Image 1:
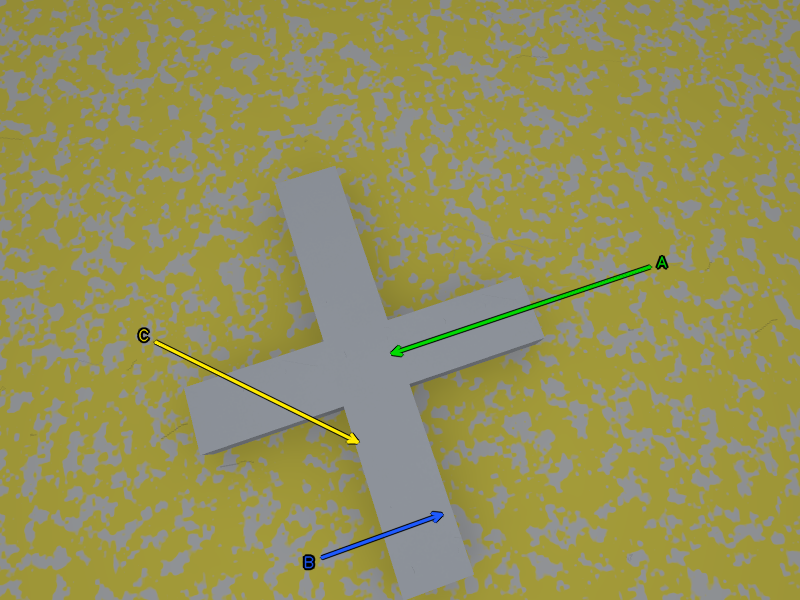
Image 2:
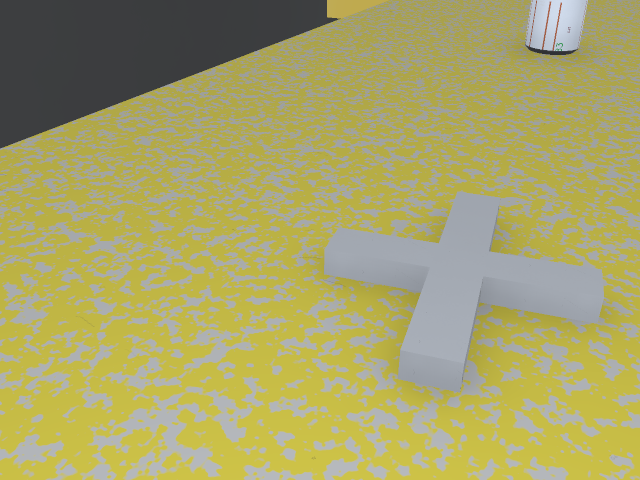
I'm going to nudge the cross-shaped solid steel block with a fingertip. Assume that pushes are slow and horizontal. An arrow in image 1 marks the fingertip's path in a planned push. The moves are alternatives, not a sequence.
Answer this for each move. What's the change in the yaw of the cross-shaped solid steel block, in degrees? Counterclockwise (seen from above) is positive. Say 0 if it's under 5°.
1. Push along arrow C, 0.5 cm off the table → 44
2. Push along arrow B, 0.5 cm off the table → 22
